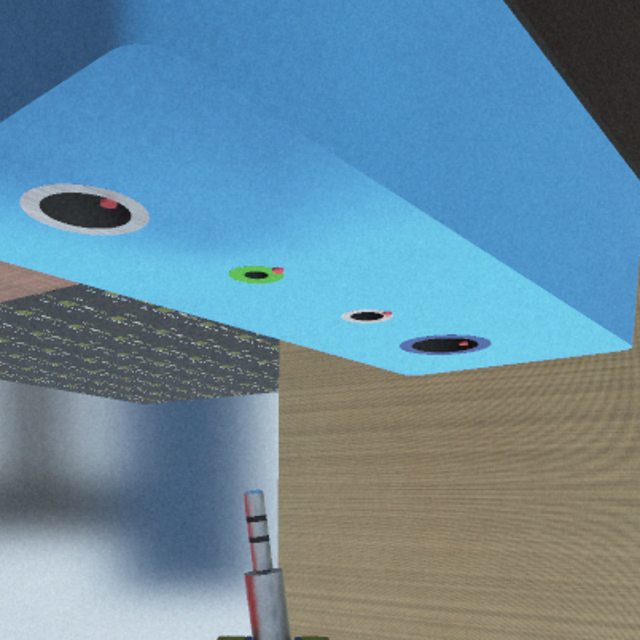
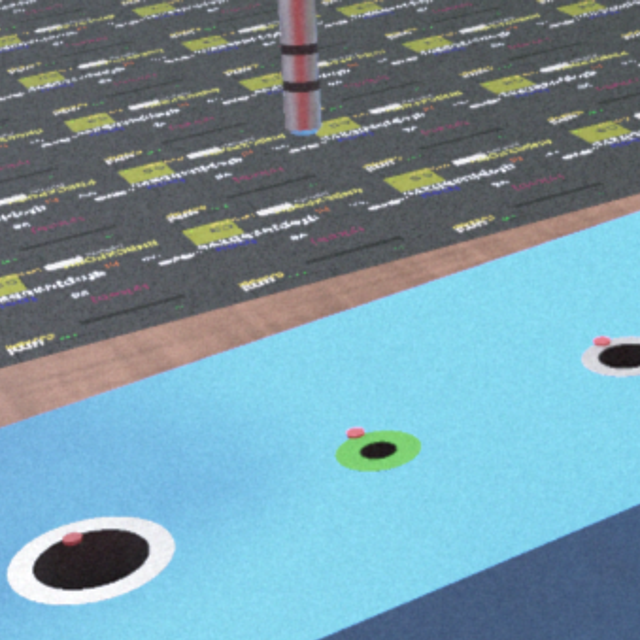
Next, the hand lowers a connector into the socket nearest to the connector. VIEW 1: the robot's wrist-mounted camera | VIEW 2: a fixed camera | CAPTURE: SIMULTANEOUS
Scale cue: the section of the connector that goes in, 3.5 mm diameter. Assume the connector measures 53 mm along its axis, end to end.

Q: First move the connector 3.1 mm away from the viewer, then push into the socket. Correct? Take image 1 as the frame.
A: No. Tilt the connector's tail end 8° to the left and 3° toward the viewer, pivoting on its leading end. Then make that move, and push it straight in.
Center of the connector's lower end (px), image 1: x=252, y=490
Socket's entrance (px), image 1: x=256, y=274
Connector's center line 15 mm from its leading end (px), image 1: x=264, y=577
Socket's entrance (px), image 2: x=378, y=450
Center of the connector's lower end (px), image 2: x=303, y=132
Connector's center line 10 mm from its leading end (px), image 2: x=298, y=28
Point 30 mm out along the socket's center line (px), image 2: x=342, y=182
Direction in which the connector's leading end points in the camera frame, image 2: [0.02, 0.93, 0.35]
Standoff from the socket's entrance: 35.4 mm
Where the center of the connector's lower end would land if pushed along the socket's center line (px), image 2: x=349, y=452
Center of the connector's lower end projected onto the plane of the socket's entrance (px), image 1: x=253, y=268
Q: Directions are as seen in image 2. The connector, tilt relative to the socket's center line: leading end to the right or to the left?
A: Left
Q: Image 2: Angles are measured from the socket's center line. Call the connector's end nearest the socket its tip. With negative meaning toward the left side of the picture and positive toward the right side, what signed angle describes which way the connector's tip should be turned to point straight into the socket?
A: +5°
